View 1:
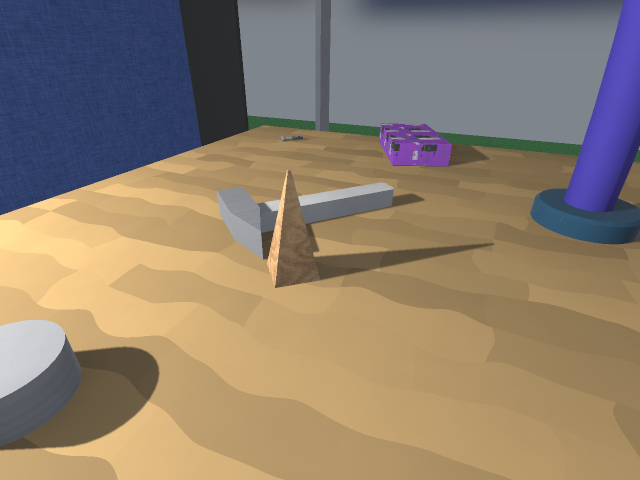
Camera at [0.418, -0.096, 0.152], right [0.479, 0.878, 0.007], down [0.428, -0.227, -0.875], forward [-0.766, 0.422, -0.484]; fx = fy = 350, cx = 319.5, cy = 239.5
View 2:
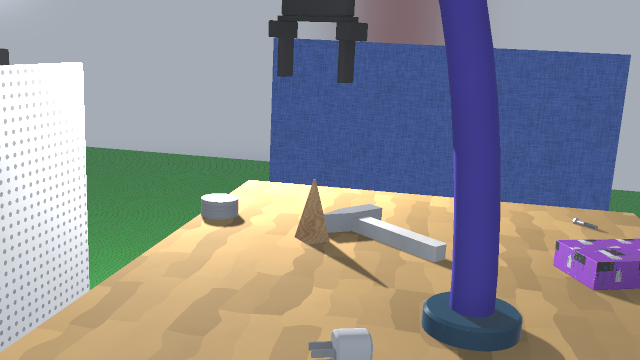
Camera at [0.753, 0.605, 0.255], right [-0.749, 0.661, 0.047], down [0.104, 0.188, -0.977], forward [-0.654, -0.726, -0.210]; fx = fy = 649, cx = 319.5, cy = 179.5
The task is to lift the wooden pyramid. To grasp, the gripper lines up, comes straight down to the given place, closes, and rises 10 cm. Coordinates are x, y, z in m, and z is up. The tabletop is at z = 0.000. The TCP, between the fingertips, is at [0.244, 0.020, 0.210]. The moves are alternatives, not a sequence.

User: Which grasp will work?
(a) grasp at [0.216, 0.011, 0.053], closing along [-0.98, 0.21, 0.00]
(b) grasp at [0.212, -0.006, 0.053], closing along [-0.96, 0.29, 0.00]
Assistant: (b)

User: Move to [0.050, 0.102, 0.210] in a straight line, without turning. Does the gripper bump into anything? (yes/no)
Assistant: no

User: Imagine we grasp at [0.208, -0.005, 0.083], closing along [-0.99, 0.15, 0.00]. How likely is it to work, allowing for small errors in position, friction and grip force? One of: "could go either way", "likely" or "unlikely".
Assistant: unlikely
